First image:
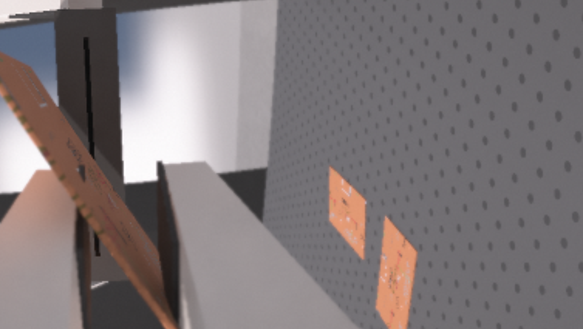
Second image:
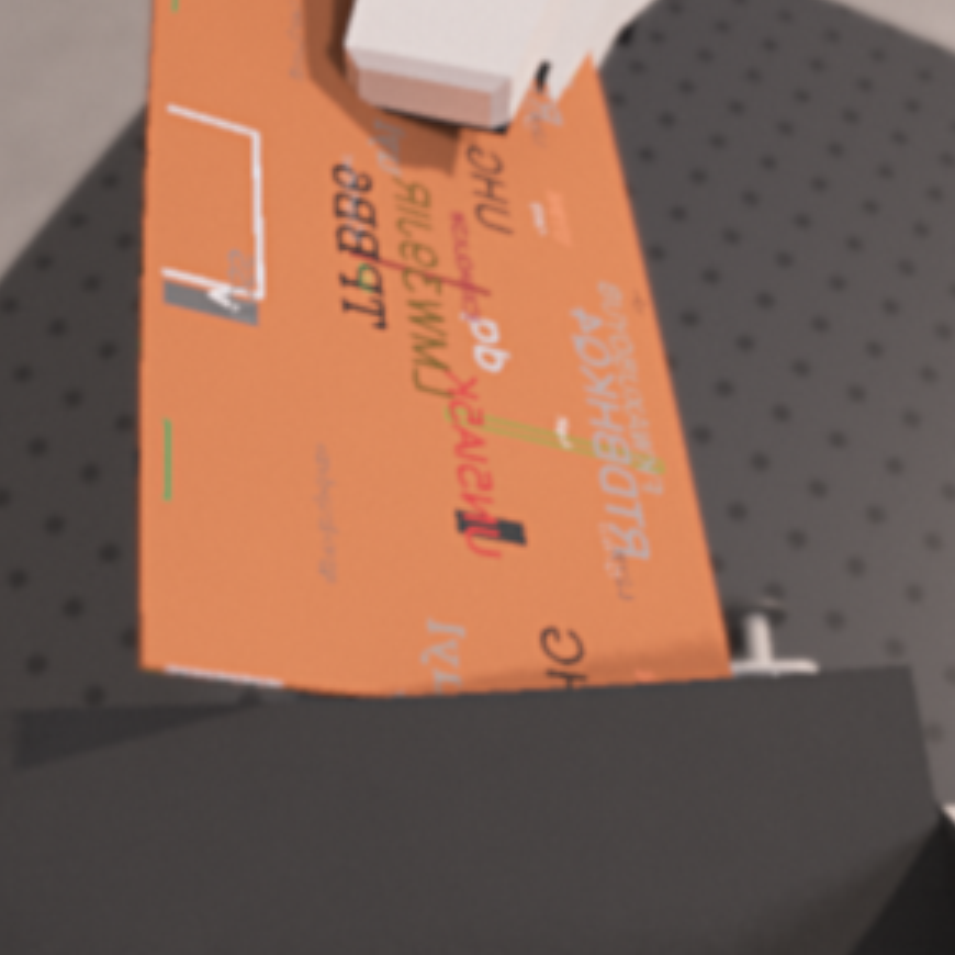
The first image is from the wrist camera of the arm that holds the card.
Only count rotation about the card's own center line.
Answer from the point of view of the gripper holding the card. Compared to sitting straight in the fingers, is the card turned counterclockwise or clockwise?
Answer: counterclockwise

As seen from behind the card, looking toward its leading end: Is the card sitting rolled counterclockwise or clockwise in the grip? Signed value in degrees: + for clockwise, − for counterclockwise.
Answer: -31

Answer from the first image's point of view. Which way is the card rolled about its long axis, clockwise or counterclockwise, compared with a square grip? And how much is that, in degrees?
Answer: counterclockwise, 31°
